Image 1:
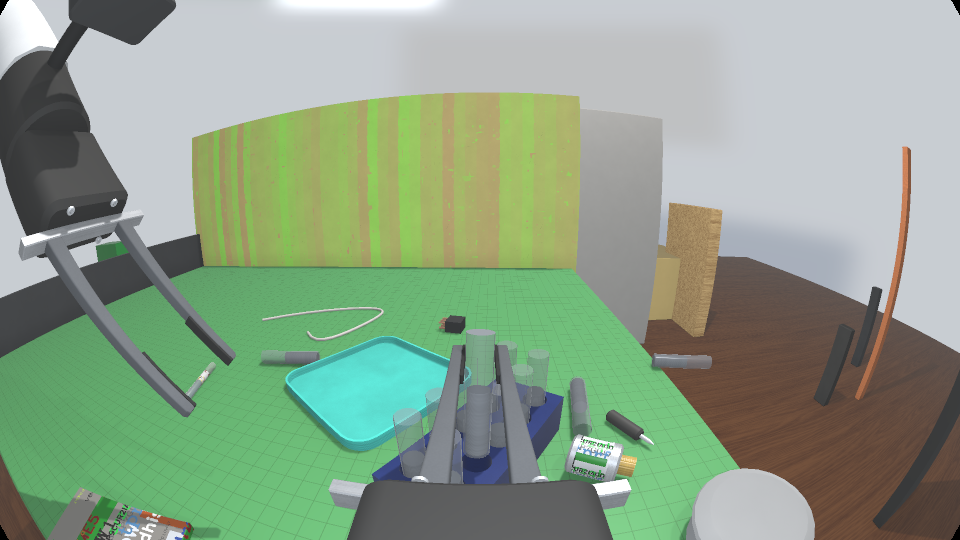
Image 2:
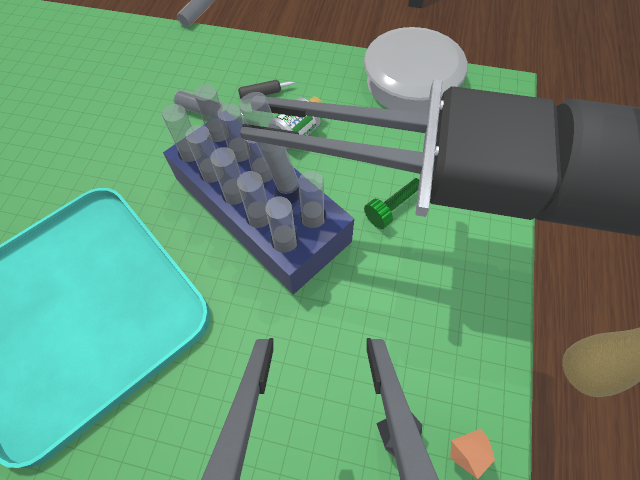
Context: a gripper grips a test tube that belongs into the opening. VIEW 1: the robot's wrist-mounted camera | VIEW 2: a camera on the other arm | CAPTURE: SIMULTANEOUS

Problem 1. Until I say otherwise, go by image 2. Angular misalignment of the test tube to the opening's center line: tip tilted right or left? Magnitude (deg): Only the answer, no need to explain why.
Right, 10.4 deg

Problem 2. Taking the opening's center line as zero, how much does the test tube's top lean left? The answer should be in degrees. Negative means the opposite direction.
+10.4

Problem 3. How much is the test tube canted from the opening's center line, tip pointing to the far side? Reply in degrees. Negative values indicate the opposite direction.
-6.1

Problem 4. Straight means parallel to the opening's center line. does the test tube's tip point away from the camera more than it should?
no
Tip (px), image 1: [476, 452]
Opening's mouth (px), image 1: [476, 461]
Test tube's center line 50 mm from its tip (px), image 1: [479, 380]
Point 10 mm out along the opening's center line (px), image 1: [476, 450]
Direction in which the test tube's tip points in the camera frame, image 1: [-0.04, 1.00, 0.04]
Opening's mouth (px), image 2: [287, 193]
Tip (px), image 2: [288, 185]
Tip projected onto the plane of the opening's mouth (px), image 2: [289, 193]
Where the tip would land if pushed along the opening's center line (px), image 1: [476, 463]

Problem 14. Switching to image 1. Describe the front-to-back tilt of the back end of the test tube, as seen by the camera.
Leaning away from the camera

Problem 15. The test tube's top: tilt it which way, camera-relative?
Toward the camera.
